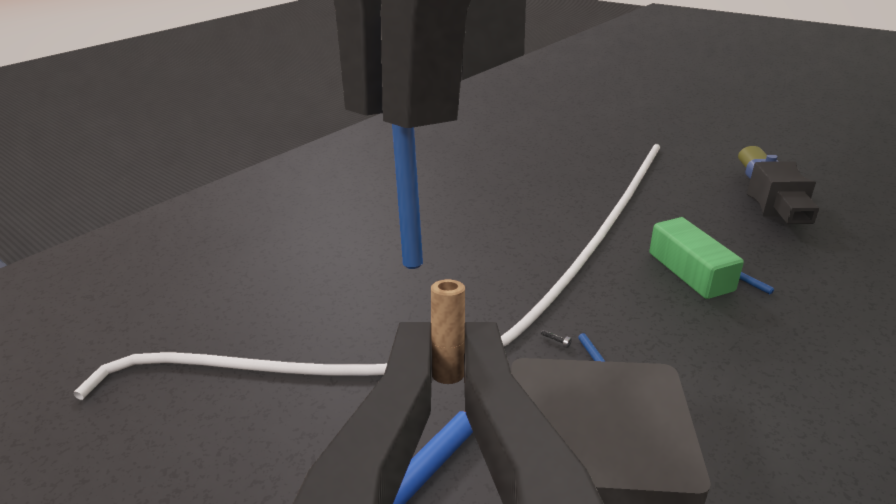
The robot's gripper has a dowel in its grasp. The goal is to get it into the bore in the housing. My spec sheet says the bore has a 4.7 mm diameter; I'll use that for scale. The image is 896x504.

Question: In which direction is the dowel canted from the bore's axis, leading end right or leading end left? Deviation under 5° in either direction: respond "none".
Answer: none

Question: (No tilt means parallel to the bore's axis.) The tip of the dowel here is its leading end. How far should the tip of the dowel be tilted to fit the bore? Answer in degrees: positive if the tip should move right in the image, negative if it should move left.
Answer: -3°

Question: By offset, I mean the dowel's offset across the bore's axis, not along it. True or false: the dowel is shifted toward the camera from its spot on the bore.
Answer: True

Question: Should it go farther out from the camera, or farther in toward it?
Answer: Farther out from the camera, 6.7 mm.

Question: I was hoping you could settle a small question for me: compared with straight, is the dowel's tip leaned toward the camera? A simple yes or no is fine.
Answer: Yes

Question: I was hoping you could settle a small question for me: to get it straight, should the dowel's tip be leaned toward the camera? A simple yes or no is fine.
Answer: No

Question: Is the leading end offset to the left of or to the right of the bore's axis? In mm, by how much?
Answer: 7.6 mm left

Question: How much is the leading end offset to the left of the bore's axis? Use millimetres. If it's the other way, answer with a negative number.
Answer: 7.6

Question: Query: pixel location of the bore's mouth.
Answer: (447, 286)

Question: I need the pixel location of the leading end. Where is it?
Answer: (413, 266)

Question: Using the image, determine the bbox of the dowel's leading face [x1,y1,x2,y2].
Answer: [406, 264, 419, 269]

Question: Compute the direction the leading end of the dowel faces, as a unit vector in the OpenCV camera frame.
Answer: [0.05, 0.94, 0.34]

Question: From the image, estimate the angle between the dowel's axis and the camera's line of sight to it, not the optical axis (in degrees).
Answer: 69

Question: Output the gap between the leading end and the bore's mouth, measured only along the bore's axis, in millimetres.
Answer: 8.0

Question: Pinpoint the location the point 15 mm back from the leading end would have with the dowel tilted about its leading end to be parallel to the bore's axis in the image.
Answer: (411, 199)

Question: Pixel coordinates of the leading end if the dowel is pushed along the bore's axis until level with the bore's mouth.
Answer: (413, 300)
